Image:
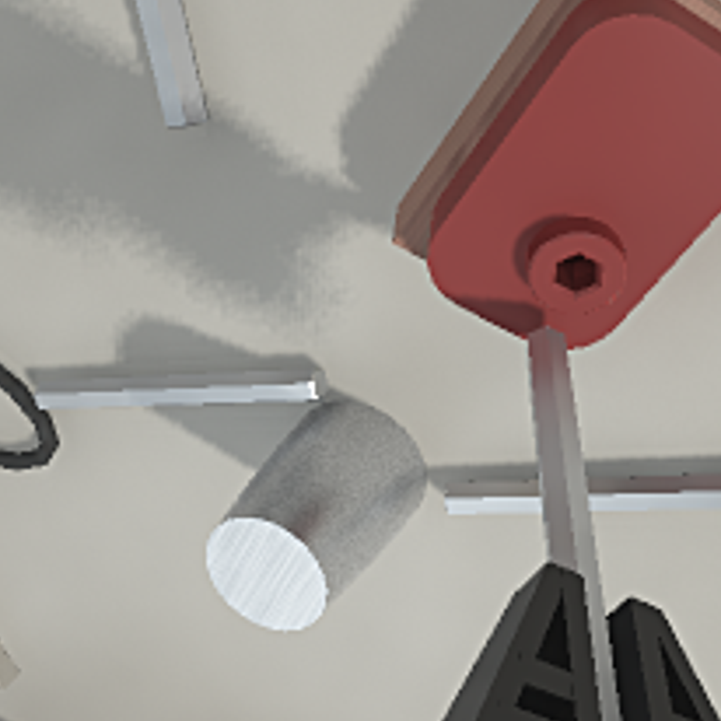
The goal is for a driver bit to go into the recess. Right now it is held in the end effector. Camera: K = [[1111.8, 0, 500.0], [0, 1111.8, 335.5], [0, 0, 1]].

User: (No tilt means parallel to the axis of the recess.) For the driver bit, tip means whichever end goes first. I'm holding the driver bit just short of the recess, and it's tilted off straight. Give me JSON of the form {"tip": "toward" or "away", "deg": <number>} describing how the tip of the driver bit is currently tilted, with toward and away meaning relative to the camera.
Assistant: {"tip": "toward", "deg": 2}
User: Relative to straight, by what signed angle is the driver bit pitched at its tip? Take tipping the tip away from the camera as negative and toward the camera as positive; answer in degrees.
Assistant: +2°
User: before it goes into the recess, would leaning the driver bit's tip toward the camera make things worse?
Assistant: yes
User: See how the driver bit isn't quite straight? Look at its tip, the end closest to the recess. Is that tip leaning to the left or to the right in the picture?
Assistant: Left
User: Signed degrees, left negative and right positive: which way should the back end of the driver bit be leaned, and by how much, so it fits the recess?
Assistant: -3°
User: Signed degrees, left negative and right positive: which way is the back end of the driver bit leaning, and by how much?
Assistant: +3°
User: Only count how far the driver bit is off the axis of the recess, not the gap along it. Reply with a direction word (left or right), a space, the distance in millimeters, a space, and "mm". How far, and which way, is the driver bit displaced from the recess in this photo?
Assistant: left 5.0 mm
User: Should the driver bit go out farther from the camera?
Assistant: No
